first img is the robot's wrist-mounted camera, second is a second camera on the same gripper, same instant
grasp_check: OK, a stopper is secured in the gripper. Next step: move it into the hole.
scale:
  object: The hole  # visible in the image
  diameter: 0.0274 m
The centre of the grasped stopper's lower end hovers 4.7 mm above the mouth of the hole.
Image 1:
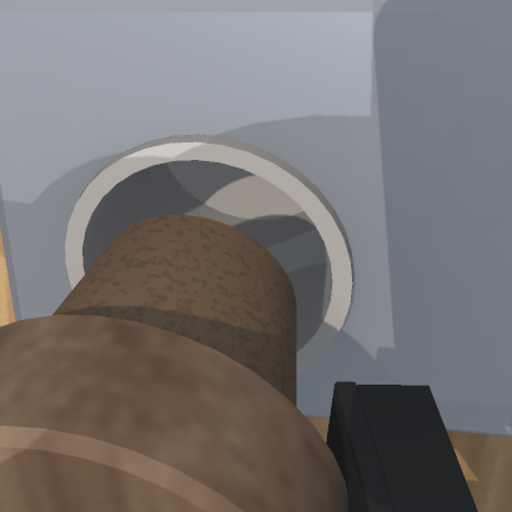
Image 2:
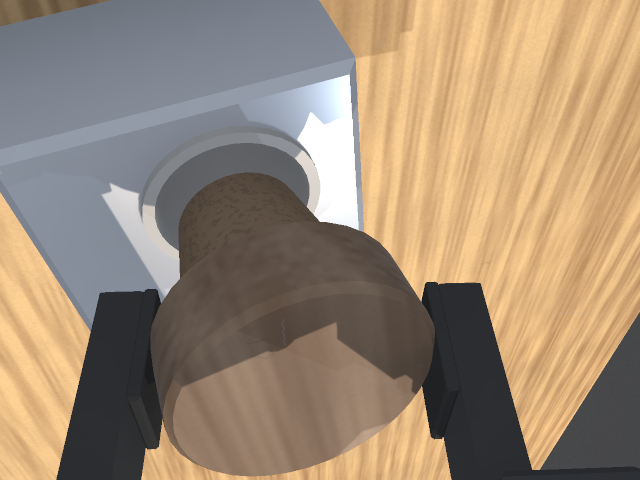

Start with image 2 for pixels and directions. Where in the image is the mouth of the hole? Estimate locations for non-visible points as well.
(234, 206)
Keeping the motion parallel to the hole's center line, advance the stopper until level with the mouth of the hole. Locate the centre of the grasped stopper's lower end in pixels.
(234, 206)
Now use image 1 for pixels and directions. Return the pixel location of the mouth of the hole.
(203, 273)
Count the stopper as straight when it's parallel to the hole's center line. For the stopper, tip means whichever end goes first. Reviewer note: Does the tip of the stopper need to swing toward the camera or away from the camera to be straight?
The tip needs to swing 7.1° away from the camera.
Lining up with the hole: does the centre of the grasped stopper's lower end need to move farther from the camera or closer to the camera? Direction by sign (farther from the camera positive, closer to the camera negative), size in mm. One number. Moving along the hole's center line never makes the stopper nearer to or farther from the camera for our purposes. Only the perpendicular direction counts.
0.1
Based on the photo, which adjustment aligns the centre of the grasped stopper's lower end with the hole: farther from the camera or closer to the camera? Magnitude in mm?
farther, 0.1 mm
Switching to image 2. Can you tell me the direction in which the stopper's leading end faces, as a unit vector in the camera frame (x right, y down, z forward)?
[-0.33, -0.62, 0.71]
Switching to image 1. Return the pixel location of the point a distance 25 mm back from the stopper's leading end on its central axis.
(128, 485)
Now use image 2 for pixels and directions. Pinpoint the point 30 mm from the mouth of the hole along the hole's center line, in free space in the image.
(279, 344)
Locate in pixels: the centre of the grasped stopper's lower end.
(240, 225)
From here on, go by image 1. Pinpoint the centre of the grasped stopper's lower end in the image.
(195, 296)
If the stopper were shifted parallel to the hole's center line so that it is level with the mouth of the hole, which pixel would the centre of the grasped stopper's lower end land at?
(204, 272)
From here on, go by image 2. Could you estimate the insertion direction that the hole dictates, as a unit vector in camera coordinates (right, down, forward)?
[-0.30, -0.71, 0.64]
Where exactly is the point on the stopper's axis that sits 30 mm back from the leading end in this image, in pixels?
(293, 355)
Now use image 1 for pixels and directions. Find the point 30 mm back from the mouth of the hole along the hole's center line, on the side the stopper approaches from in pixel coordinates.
(135, 466)
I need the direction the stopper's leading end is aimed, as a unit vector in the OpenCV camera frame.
[0.28, -0.55, 0.78]
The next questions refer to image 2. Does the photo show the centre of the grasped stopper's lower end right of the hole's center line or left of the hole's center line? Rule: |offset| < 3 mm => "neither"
neither
